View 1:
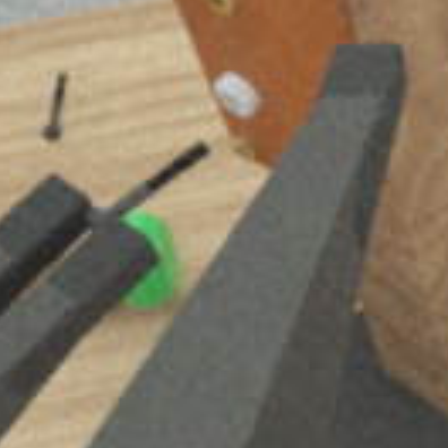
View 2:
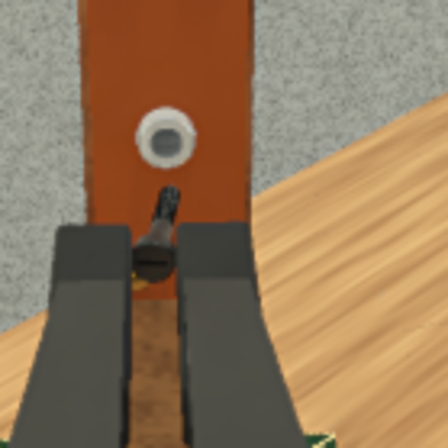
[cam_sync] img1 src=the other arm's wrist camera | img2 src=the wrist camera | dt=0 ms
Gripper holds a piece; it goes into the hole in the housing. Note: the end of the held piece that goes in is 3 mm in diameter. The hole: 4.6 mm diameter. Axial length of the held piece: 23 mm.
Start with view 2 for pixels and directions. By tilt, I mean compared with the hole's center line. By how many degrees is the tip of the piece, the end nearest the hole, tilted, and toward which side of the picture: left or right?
6° to the right
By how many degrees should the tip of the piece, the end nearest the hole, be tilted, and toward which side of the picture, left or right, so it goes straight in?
6° to the left
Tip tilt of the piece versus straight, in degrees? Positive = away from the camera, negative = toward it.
+4°
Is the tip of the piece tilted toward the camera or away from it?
away
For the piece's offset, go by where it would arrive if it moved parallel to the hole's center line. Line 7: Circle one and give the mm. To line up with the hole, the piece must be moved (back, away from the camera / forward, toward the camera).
Forward, toward the camera, 4 mm
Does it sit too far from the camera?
Yes.
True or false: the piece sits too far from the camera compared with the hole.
True
